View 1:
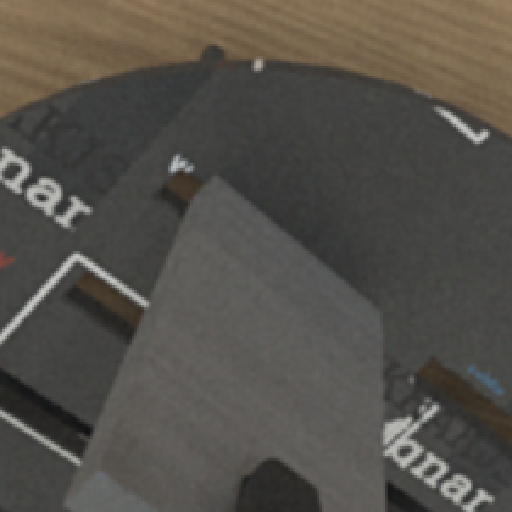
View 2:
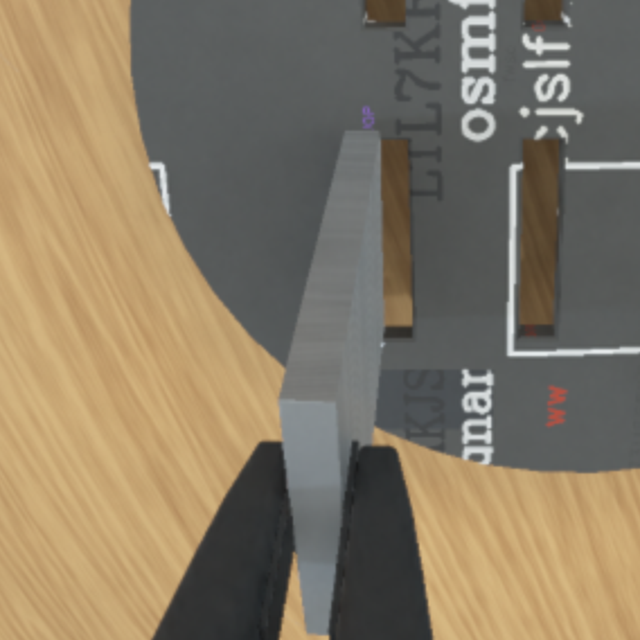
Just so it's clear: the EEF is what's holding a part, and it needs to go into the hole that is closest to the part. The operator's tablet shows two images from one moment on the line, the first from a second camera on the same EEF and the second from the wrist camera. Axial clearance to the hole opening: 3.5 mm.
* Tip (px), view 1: (289, 255)
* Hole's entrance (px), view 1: (257, 249)
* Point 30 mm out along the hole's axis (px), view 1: (245, 343)
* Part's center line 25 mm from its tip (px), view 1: (276, 329)
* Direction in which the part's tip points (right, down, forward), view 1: [0.00, -0.30, 0.95]
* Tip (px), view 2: (365, 232)
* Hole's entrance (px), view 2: (391, 245)
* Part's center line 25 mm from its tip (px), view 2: (354, 304)
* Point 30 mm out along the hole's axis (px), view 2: (380, 322)
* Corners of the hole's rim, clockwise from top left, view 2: (367, 140), (407, 140), (412, 340), (376, 339)
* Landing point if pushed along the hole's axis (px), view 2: (366, 225)
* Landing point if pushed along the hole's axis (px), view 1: (290, 246)
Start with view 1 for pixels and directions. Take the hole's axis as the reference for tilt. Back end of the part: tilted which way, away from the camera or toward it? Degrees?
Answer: Toward the camera, 1.9°
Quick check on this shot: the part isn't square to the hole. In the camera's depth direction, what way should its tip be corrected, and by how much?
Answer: Toward the camera, 1.9°
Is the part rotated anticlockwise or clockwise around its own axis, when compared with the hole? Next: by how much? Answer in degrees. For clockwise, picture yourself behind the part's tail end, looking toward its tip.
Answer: 1.0° clockwise
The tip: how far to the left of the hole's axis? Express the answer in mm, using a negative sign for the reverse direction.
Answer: -6.1
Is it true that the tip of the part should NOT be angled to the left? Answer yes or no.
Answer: no
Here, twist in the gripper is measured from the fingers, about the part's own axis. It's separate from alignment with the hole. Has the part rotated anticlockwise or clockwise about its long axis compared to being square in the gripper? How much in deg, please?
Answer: 0.0°
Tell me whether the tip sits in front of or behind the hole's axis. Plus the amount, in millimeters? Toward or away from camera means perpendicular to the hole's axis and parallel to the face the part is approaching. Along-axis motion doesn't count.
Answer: 1.2 mm in front
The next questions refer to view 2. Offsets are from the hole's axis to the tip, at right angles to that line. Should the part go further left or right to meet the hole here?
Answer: right
